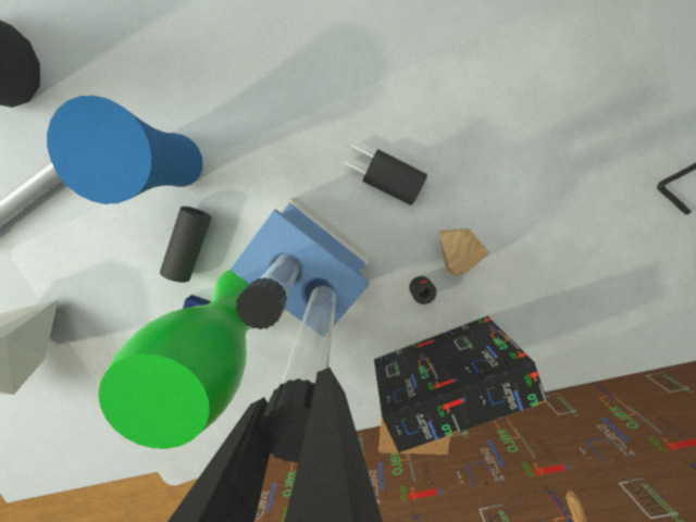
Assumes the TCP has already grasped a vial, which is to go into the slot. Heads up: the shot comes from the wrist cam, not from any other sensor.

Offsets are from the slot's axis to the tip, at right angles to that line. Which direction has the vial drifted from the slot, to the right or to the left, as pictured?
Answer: It has drifted to the right.

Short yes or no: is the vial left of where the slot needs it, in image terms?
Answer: No

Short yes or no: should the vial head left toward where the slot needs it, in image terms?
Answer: Yes

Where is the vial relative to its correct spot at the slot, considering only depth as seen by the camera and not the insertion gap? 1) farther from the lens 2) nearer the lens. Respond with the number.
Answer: 1

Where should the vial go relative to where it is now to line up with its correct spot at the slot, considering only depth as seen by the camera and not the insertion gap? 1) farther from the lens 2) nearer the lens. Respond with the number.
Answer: 2
